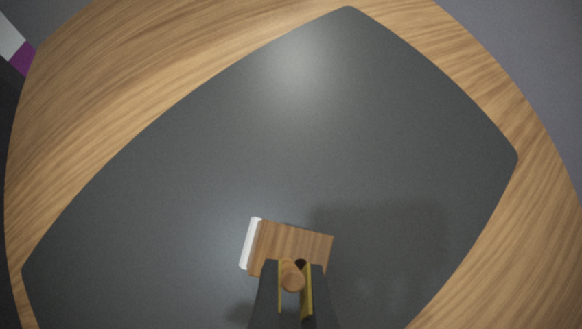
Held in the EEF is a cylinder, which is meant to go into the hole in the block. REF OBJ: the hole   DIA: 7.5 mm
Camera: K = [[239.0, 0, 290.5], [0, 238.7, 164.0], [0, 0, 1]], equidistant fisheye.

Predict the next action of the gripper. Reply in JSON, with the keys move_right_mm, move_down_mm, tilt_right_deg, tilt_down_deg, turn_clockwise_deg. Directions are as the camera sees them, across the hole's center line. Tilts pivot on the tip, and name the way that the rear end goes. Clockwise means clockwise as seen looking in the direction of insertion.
{"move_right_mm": 7.5, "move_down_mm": 1.1, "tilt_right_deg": 9, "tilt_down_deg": 2, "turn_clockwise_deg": 0}
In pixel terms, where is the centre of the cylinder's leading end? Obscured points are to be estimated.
(286, 264)
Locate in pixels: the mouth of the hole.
(300, 265)
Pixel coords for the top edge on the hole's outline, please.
(300, 258)
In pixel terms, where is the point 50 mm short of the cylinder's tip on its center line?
(293, 281)
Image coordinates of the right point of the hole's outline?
(307, 265)
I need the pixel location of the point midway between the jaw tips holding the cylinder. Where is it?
(291, 266)
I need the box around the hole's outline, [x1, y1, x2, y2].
[293, 258, 307, 272]
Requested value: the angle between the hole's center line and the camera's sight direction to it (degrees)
17°
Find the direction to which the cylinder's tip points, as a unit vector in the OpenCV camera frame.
[-0.06, 0.31, 0.95]
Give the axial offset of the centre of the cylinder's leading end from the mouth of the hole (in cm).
0.15 cm
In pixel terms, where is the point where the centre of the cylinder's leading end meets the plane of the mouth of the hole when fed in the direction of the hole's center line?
(285, 264)
